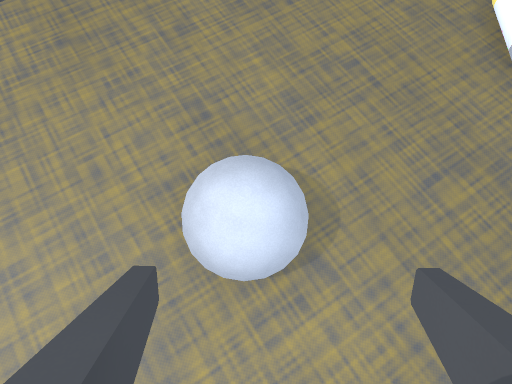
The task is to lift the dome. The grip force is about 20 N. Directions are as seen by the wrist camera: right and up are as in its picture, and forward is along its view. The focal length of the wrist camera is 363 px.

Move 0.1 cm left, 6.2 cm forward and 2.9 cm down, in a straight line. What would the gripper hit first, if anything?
Nothing

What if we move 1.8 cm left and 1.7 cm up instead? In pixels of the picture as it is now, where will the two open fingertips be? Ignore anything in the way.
(91, 218) and (347, 220)

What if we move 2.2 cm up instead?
(156, 199) and (411, 202)

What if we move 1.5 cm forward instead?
(170, 271) and (392, 272)

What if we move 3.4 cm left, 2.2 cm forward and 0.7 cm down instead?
(70, 286) and (279, 288)

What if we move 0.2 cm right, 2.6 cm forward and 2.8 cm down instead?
(184, 345) and (385, 346)

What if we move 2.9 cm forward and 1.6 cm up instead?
(180, 216) and (377, 218)

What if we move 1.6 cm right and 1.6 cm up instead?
(218, 220) and (473, 223)
